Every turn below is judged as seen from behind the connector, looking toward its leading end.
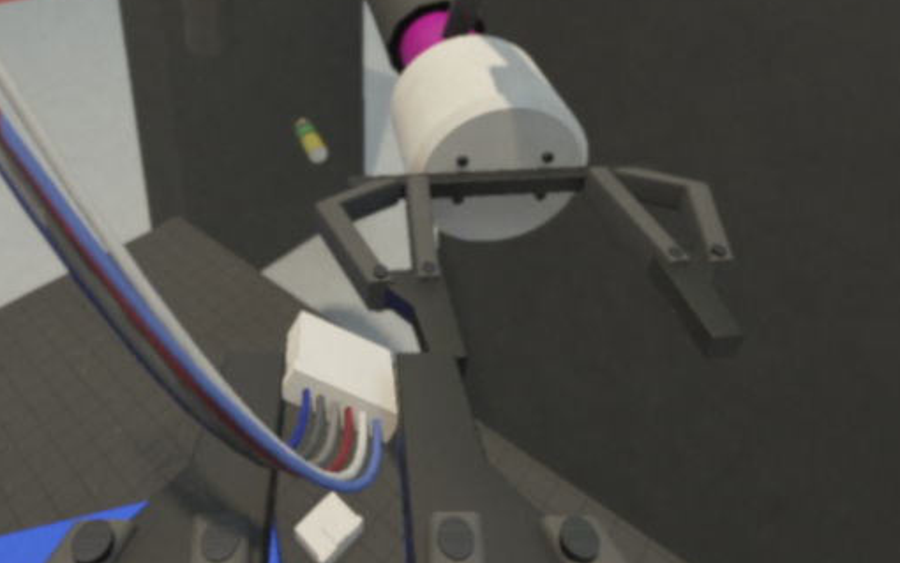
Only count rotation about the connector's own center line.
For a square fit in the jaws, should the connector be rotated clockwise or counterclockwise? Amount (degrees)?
28° counterclockwise
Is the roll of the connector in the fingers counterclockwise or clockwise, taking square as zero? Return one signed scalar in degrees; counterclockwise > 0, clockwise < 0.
-28
